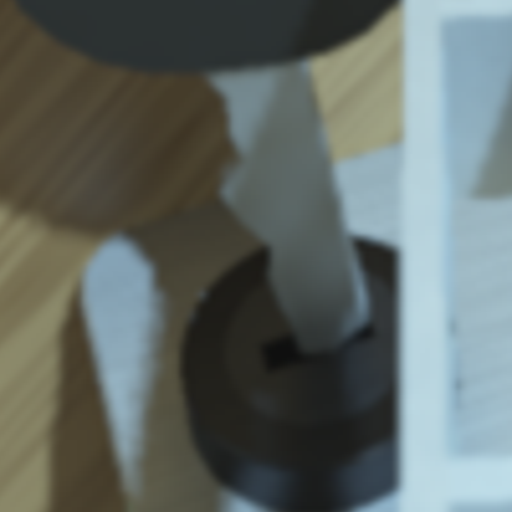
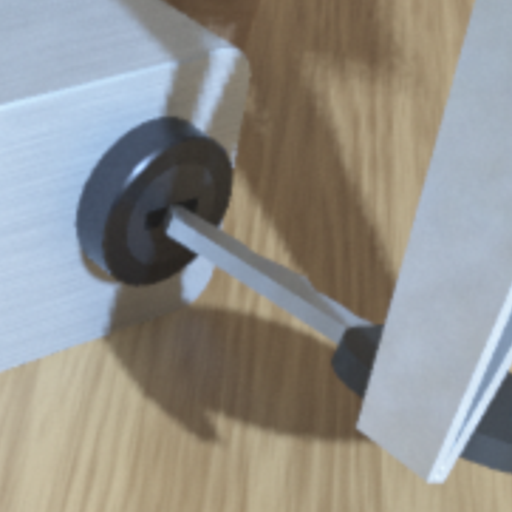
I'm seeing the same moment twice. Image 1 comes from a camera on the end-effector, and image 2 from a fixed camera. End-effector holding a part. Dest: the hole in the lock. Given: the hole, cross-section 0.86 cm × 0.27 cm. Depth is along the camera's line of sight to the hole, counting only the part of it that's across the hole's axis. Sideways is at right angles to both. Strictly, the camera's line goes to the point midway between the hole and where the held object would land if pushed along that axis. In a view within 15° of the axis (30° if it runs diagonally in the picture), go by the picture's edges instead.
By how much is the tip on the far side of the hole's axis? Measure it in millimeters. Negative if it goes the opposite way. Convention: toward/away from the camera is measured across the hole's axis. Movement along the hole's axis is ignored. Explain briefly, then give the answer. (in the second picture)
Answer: The second picture: tip at x=172, y=214, hole at x=171, y=213
The first picture: tip at x=318, y=339, hole at x=317, y=341
Let g be the gap along the axis, d the offset away from the second picture's camera, and s the offset downward in the second picture
s ≈ 0.0 mm
In the second picture it looks 0.2 mm out along the axis: 0.8 g + 0.6 d = 0.2
In the first picture it looks 0.1 mm across the axis (right is positive): -0.88 d + 0.48 s = 0.1
Solving: g = 0.3 mm, d = -0.1 mm
Answer: -0.1
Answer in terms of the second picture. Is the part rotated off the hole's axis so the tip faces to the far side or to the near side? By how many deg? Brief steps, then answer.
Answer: Tip at x=172, y=214
50 mm back along its center line: x=497, y=422
If it were straight, that would be at x=470, y=435
The difference has a component of 15.5 px to the far side
At about 4.35 px/mm, that's 15.5 / 4.35 = 3.6 mm
Its rear end leans asin(3.6 / 50) = 4° that way, so its tip points to the near side
Answer: Near side, 4°
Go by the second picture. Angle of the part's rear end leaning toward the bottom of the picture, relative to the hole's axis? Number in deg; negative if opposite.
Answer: -3
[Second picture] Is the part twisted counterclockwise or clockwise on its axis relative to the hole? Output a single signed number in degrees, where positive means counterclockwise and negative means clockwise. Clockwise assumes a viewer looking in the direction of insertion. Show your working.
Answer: Across its tip, its midline runs from x=169, y=222 to x=175, y=206
Matched to the hole, that would run from x=171, y=222 to x=173, y=206
So it's rolled about 19° clockwise
Answer: -19
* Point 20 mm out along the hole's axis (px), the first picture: x=295, y=156
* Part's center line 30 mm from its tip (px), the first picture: x=245, y=63
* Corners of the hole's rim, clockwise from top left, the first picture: x=258, y=345, x=365, y=308, x=376, y=337, x=268, y=374
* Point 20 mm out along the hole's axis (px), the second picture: x=280, y=294
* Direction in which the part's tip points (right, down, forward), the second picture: [-0.67, -0.43, 0.60]
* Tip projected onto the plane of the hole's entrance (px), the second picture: x=170, y=213
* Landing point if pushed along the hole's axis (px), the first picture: x=318, y=341
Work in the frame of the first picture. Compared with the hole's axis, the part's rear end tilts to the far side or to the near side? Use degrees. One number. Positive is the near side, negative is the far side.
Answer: +1
